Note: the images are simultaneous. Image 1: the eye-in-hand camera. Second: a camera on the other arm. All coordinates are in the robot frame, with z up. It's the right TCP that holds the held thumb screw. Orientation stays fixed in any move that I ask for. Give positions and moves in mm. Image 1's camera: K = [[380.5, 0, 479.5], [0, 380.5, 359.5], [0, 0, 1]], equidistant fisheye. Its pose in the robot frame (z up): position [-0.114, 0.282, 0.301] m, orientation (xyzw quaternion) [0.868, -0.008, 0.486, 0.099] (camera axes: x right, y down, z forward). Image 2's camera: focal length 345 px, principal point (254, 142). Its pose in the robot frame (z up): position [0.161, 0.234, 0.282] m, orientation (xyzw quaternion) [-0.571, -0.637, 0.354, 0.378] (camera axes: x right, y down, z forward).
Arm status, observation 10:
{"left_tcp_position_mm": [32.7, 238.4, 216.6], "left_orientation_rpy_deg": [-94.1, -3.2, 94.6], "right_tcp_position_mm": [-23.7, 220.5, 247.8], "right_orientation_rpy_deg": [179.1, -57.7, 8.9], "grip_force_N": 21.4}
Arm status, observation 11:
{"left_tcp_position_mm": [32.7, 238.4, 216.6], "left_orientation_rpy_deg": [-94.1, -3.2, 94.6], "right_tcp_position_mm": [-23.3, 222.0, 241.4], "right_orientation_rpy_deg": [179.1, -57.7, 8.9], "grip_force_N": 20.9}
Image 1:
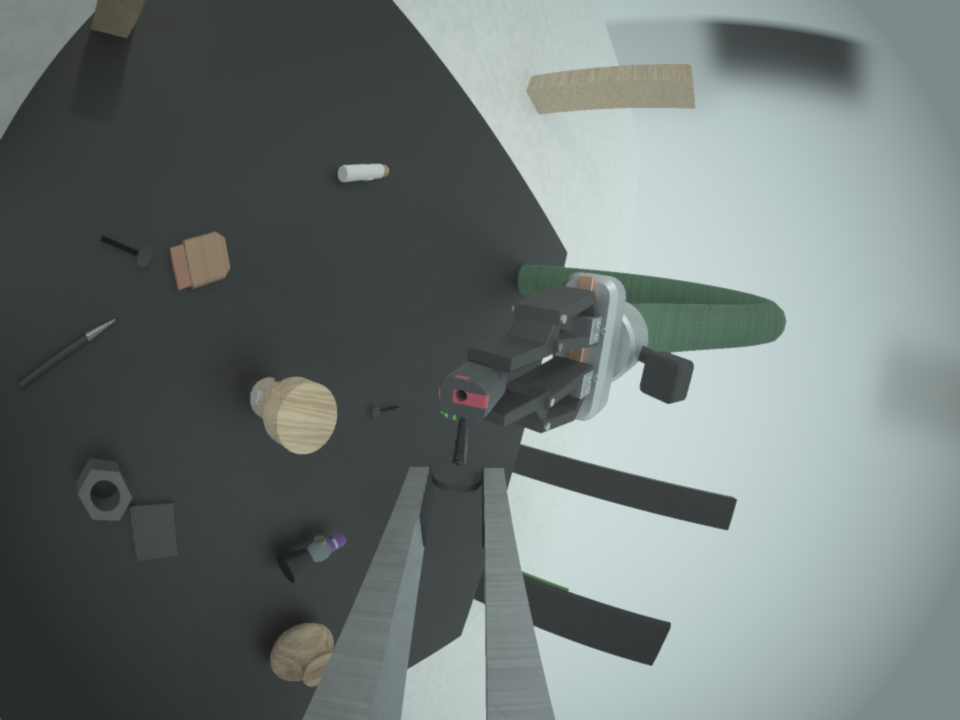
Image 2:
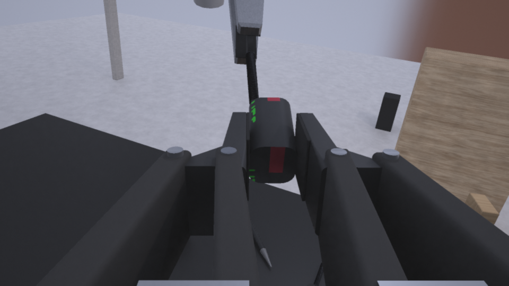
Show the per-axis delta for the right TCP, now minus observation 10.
[0.4, 1.5, -6.4]
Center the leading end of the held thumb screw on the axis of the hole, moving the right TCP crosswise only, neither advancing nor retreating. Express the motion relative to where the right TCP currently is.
[-1.7, 9.2, -3.3]
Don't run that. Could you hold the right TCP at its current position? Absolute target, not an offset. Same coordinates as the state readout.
[-23.3, 222.0, 241.4]
